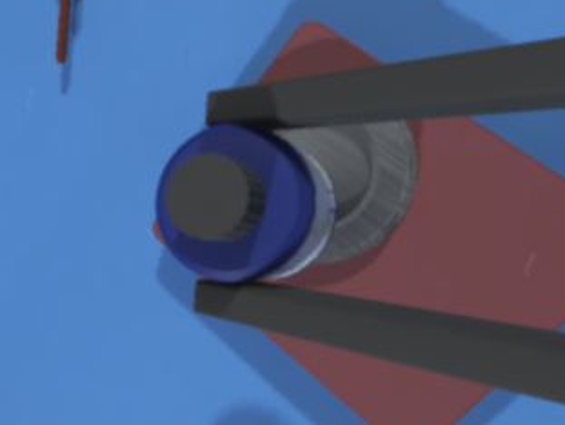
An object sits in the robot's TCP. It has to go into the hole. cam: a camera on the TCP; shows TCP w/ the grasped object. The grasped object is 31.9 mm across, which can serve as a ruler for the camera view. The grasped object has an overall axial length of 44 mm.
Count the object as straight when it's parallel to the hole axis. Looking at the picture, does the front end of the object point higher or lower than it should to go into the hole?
lower

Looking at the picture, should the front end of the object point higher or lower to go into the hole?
higher

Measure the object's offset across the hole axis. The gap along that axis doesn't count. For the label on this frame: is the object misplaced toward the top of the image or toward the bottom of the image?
Bottom

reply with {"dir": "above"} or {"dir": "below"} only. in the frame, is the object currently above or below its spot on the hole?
{"dir": "below"}

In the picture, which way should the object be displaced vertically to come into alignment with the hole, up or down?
Up
